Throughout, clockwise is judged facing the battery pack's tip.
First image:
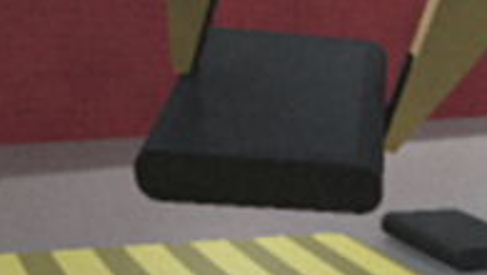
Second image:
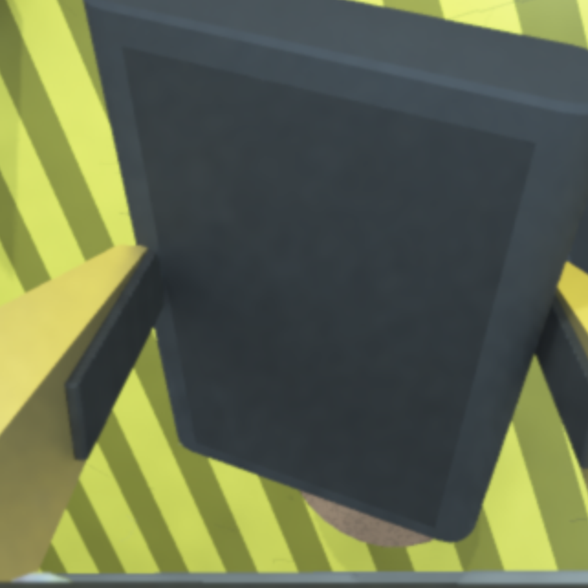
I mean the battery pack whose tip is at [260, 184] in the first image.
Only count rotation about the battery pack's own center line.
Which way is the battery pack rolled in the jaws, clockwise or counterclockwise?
Counterclockwise
